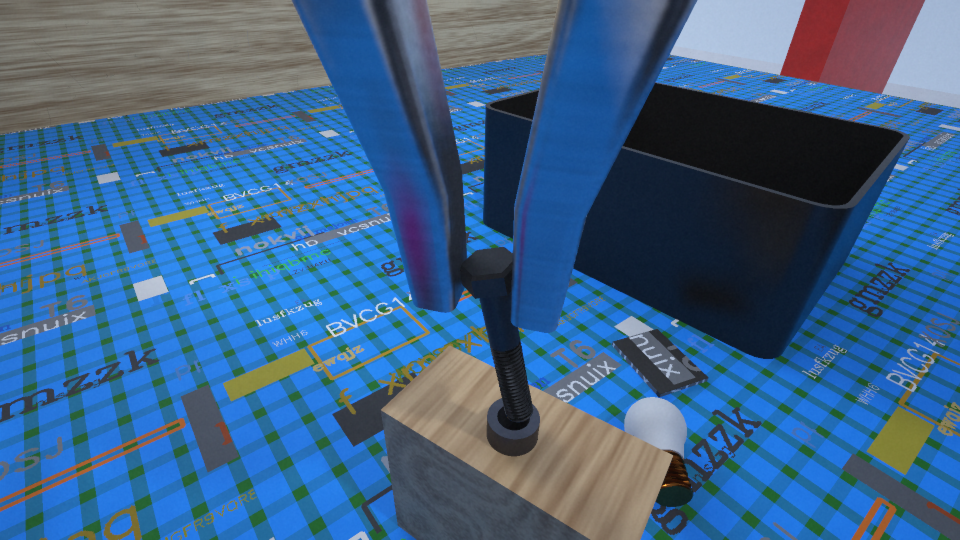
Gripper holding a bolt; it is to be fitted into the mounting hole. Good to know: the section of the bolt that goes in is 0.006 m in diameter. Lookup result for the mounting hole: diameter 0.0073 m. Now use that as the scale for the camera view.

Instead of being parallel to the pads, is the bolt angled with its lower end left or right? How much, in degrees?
right, 11°

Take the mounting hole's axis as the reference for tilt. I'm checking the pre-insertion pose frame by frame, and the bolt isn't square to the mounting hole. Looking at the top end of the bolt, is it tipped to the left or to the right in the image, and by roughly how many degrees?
To the left, about 11°

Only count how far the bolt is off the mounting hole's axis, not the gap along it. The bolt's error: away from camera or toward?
Toward the camera.

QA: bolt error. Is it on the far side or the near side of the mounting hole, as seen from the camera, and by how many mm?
Near side, 4 mm

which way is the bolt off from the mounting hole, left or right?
right

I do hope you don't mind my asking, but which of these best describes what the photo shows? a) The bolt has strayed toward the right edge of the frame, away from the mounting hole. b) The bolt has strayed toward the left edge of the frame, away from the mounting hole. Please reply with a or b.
a
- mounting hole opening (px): (513, 416)
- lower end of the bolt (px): (519, 411)
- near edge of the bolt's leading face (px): (518, 422)
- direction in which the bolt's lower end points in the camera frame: [0.18, 0.83, 0.53]
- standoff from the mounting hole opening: 0.6 cm
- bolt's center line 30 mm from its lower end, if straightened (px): (529, 297)
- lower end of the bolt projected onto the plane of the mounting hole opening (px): (517, 431)
